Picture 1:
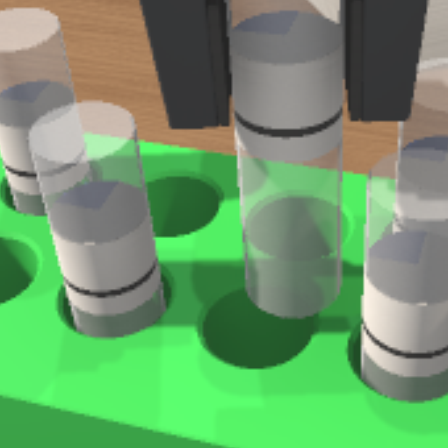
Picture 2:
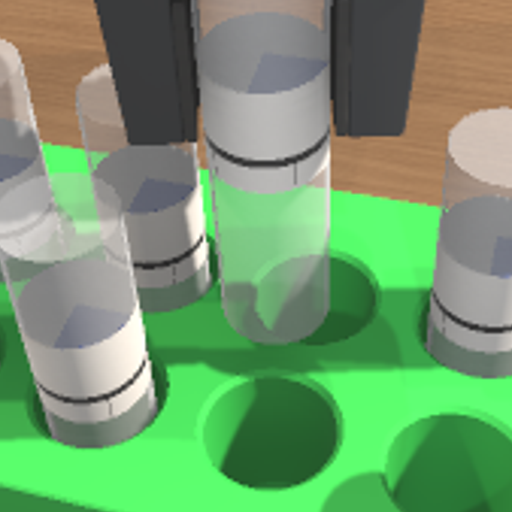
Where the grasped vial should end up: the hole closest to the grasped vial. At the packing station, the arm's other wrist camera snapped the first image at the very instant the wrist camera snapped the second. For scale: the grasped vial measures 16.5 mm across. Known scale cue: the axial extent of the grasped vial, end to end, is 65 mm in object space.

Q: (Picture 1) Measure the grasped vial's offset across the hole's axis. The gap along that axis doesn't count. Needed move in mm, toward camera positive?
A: 5 mm
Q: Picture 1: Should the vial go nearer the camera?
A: Yes
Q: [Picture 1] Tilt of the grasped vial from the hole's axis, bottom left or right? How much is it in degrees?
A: 0°
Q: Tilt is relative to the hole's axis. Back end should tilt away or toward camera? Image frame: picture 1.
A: toward
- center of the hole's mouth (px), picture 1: (258, 321)
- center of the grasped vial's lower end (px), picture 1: (293, 288)
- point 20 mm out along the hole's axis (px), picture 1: (251, 235)
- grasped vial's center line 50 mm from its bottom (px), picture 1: (285, 29)
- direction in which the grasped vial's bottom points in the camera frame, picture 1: [0.02, 0.80, 0.61]
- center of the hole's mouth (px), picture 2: (315, 293)
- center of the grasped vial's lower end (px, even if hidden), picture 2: (276, 305)
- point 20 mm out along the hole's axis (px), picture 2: (314, 202)
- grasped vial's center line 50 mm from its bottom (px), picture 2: (263, 44)
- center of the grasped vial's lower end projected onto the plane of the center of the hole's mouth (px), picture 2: (276, 318)
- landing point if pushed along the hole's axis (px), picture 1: (293, 300)
